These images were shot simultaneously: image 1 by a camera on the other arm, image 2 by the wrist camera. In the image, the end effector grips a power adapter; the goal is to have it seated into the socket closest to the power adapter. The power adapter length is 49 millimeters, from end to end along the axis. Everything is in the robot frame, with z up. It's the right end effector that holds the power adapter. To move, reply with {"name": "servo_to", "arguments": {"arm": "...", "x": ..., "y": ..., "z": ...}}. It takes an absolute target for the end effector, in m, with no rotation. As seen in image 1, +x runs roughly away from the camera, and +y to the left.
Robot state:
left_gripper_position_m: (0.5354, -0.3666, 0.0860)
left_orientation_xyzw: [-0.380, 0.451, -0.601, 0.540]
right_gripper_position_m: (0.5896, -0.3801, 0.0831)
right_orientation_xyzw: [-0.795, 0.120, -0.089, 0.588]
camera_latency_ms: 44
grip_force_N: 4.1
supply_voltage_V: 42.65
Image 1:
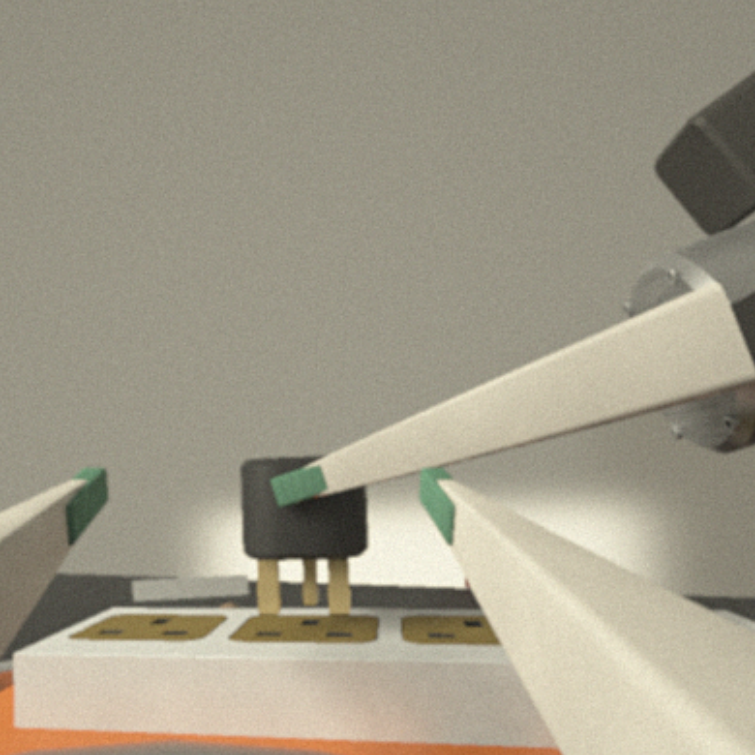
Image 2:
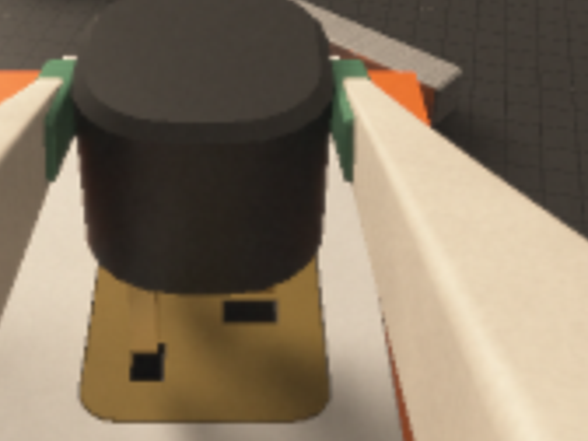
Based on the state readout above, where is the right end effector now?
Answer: (0.5896, -0.3801, 0.0831)
